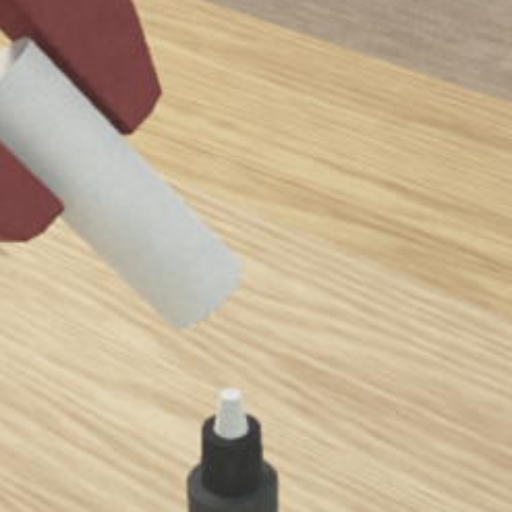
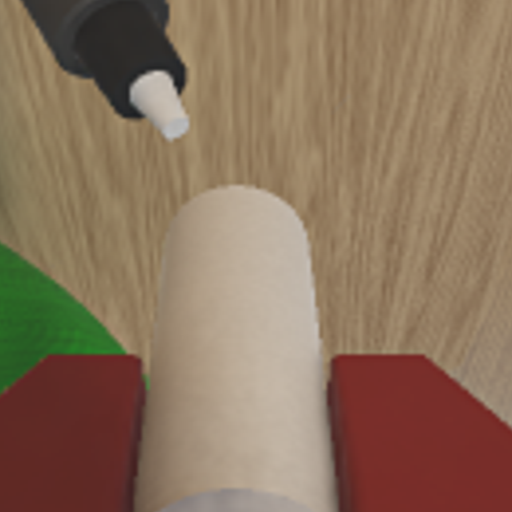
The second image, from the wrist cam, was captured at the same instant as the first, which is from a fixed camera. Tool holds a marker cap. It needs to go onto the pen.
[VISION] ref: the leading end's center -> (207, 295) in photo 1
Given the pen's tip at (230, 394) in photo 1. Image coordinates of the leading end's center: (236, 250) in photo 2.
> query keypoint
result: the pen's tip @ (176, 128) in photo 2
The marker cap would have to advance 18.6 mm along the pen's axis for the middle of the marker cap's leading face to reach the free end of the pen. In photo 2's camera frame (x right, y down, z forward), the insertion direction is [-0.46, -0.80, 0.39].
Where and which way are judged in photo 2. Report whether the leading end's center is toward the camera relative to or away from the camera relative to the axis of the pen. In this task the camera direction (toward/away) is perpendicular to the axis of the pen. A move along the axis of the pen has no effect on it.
toward
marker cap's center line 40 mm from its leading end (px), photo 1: (13, 97)
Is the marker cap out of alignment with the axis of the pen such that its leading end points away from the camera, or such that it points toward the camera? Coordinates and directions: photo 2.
away
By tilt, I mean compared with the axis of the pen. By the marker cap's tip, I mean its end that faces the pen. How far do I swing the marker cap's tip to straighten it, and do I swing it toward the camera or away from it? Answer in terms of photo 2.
37°, toward the camera
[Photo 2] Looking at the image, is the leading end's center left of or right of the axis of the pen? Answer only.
left
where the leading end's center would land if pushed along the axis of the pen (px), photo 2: (156, 123)
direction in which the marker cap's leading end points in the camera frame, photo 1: [0.55, 0.64, 0.53]
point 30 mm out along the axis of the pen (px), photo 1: (226, 228)
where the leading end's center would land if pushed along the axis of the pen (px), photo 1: (210, 395)
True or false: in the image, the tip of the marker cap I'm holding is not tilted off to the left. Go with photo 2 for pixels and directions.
True
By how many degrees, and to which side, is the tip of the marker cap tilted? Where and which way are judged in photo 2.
14° to the right
